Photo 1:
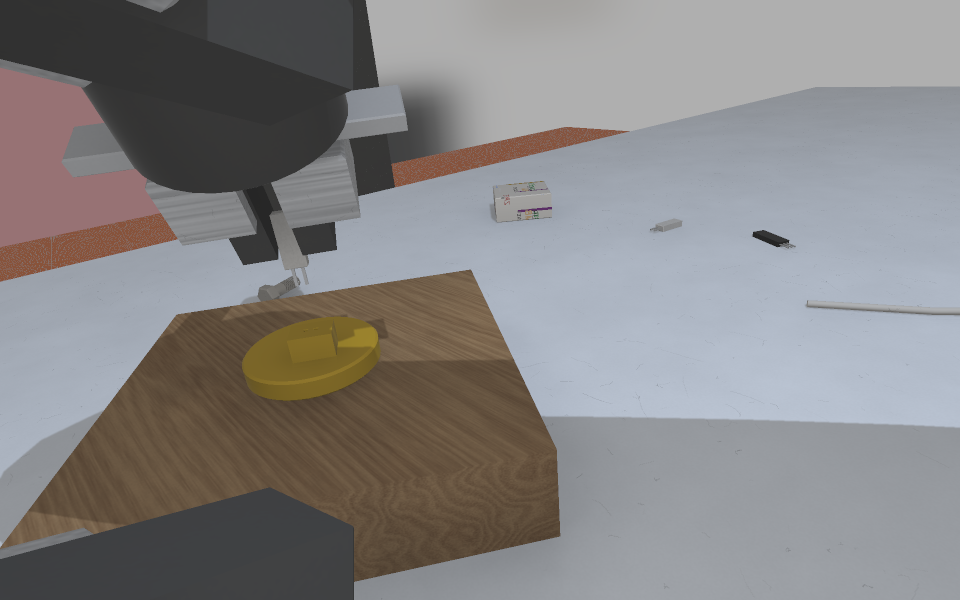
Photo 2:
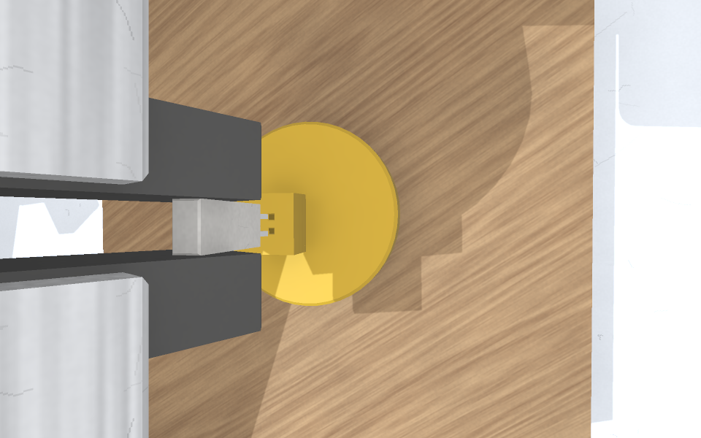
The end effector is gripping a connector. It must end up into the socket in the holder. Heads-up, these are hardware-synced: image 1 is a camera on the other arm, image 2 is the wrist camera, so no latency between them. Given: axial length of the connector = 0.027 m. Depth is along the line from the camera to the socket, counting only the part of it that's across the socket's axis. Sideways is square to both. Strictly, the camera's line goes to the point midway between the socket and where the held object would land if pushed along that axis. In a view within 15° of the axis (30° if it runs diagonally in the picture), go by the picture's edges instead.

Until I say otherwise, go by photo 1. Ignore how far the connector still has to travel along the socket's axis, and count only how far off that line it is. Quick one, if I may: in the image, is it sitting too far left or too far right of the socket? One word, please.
right
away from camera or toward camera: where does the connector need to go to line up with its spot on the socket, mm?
toward camera, 5.5 mm
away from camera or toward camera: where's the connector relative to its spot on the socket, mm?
away from camera, 5.5 mm
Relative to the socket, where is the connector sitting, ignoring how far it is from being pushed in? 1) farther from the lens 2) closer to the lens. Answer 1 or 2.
1
